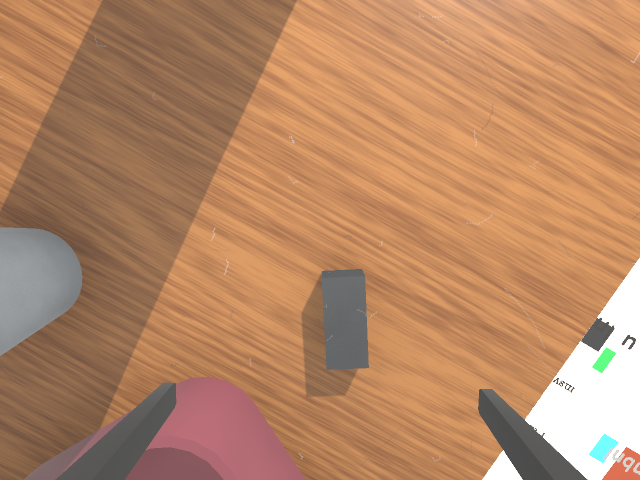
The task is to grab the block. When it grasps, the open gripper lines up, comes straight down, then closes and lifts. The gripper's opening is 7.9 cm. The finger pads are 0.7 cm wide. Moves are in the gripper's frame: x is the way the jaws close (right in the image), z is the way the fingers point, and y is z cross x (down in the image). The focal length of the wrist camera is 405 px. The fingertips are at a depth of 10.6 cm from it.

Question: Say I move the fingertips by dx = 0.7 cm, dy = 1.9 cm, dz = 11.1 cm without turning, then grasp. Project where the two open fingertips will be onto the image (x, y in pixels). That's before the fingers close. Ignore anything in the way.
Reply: (266, 326) and (413, 328)

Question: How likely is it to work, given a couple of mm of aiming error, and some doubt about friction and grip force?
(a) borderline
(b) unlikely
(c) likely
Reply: b
